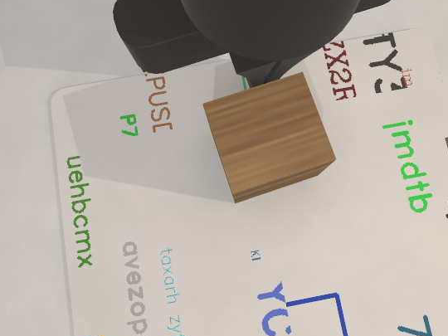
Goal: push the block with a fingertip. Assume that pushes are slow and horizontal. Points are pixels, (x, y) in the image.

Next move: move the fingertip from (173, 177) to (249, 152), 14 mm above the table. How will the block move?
It slides along with almost no turn.
